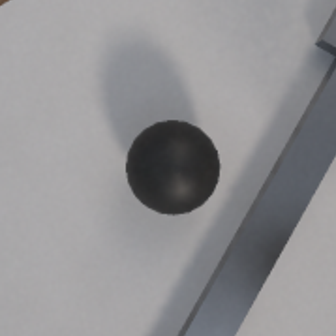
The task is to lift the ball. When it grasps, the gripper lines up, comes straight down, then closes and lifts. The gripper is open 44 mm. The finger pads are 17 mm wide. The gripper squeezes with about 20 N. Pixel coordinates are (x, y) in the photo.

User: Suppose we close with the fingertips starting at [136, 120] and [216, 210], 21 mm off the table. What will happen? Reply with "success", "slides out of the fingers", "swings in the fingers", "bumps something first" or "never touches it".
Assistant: success
